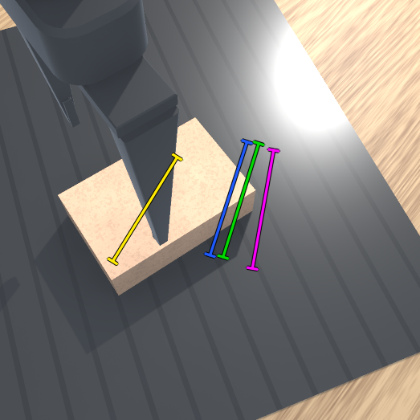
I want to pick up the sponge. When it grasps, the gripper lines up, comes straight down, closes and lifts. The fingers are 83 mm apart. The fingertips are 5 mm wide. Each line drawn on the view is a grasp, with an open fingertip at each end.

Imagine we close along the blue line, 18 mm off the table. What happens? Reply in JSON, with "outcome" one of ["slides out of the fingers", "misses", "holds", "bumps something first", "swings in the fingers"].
{"outcome": "slides out of the fingers"}
